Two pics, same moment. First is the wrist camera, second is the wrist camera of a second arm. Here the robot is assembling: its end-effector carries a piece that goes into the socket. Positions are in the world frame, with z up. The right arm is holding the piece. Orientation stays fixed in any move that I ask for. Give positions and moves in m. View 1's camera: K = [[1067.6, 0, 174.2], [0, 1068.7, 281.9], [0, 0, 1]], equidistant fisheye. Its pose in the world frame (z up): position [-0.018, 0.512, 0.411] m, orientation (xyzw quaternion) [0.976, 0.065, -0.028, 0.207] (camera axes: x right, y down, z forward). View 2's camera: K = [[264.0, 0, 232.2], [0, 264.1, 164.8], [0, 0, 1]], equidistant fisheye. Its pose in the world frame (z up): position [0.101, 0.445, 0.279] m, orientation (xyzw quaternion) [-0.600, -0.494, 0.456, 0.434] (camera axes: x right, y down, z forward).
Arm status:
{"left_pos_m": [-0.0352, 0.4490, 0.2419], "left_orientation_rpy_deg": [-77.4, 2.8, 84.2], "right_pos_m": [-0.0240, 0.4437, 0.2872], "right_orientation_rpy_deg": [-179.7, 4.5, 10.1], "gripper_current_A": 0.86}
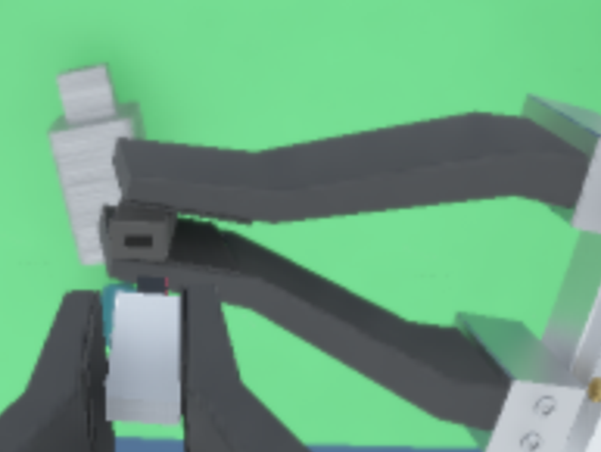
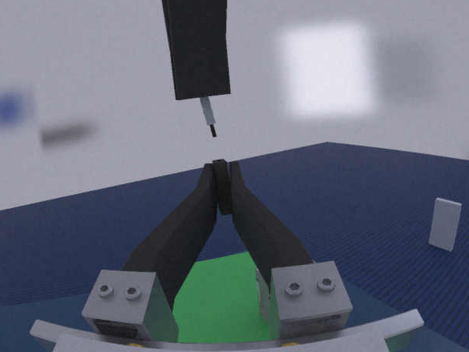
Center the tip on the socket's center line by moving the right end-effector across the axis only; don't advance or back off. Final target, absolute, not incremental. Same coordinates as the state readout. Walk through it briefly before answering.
Now at [-0.0240, 0.4437, 0.2872]
Move by [-0.0039, 0.0008, -0.0001]
x: -0.0240 - 0.0039 = -0.0279
y: 0.4437 + 0.0008 = 0.4445
z: 0.2872 - 0.0001 = 0.2871
Final answer: [-0.0279, 0.4445, 0.2871]
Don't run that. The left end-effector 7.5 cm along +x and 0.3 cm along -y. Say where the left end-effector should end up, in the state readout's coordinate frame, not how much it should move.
[0.0398, 0.4460, 0.2419]
